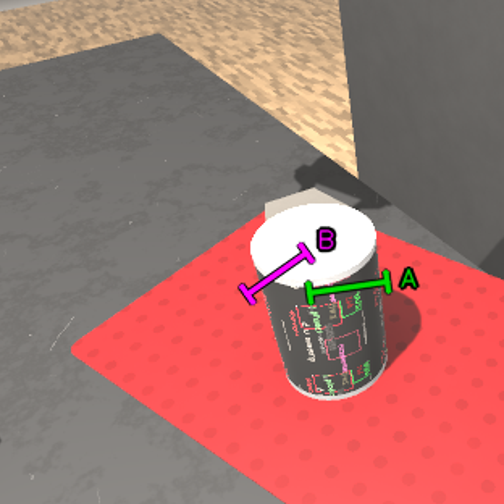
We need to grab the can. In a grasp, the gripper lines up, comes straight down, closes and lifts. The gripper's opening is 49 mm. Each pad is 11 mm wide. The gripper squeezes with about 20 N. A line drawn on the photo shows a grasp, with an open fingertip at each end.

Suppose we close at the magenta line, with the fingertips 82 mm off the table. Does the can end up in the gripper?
No
